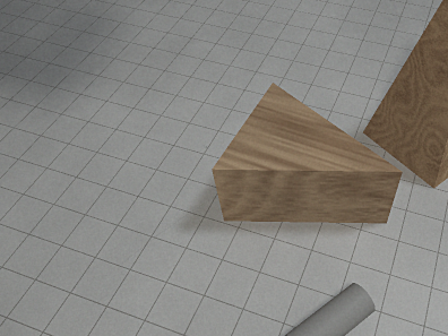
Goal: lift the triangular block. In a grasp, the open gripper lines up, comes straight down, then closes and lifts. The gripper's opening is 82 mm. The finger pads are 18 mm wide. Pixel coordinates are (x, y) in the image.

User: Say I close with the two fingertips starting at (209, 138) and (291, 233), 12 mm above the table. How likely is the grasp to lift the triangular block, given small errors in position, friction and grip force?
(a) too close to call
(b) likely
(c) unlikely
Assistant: a
